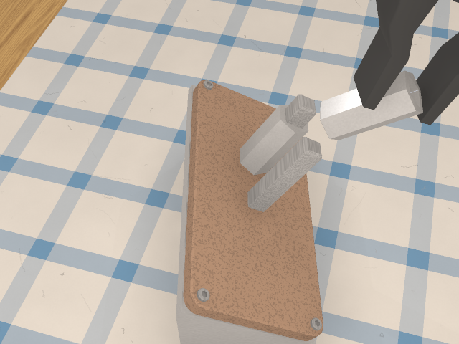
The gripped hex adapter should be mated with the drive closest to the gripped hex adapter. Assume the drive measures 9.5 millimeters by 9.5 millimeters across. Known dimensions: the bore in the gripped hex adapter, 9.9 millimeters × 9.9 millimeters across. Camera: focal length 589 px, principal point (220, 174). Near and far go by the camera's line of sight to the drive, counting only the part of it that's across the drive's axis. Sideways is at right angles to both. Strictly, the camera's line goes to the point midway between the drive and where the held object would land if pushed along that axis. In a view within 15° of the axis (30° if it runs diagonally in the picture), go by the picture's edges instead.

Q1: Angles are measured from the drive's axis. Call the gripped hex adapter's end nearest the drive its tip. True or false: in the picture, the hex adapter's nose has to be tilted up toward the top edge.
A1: False

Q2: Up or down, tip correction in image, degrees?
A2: Down 23°

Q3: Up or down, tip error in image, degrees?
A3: Up 23°

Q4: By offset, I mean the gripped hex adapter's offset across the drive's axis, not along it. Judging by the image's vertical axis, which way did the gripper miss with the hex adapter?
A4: Up

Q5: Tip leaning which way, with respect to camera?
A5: Toward the camera.

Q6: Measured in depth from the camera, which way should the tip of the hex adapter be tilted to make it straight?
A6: Away from the camera

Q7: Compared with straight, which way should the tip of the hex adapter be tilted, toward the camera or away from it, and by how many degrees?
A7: Away from the camera, 7°
